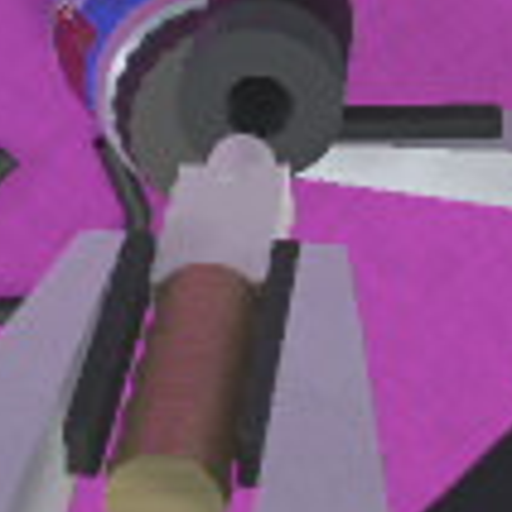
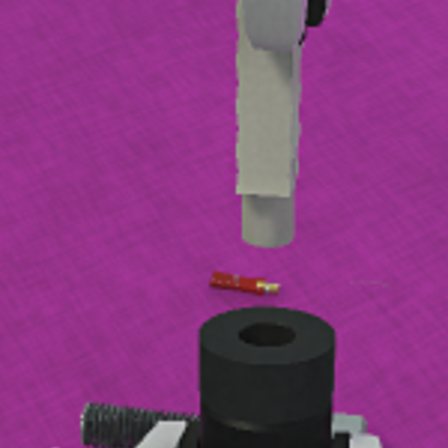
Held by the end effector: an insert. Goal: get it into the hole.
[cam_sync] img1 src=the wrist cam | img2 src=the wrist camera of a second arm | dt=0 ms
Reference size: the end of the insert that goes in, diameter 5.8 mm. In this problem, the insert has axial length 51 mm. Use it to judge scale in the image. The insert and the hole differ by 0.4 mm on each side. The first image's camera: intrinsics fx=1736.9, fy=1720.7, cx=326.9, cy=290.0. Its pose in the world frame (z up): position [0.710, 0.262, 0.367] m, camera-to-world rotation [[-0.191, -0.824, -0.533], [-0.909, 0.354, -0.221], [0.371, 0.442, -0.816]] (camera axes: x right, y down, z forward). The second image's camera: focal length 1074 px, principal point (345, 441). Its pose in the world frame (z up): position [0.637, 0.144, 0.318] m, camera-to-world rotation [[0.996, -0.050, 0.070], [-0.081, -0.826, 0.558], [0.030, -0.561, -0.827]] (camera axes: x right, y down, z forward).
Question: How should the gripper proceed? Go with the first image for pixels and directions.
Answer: It's lined up and straight, so slide it straight in.
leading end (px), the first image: (243, 161)
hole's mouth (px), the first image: (258, 107)
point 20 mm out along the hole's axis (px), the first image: (236, 202)
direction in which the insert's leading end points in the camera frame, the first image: [0.06, -0.50, 0.86]
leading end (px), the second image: (267, 238)
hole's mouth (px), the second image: (267, 334)
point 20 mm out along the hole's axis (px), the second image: (269, 164)
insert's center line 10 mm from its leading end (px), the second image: (268, 148)
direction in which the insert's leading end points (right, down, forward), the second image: [-0.05, 0.86, 0.51]
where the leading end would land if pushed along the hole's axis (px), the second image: (266, 332)
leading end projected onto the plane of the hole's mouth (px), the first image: (255, 109)
